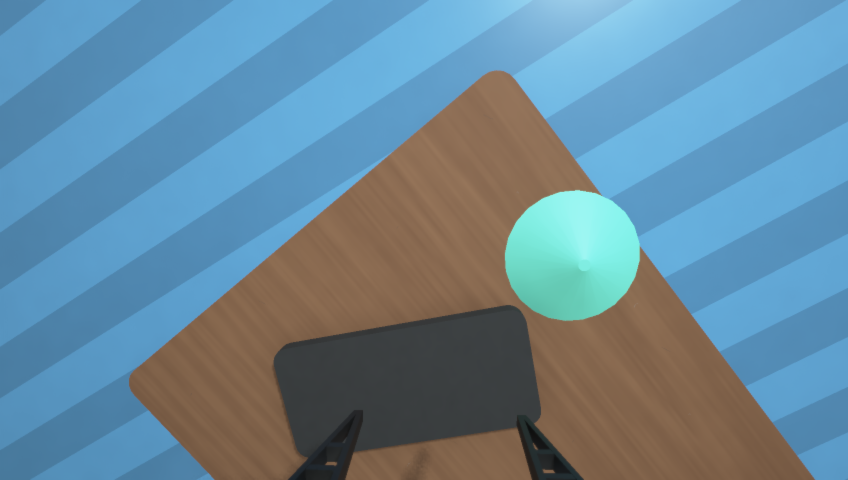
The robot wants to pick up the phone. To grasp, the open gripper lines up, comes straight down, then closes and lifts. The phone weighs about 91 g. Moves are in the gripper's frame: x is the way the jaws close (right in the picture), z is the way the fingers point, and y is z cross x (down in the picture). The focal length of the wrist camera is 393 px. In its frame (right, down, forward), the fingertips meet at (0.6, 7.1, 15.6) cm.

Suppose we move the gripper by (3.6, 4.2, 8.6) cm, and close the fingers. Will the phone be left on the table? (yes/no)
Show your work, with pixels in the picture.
Open fingertips: (448, 396) and (546, 399)
Their height above the table: 0.7 cm
Way in: a finger hits the phone at (448, 401).
Answer: yes

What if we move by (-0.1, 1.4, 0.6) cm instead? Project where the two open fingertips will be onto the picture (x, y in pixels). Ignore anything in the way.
(364, 436) and (511, 441)

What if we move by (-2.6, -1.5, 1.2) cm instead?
(306, 364) and (450, 368)
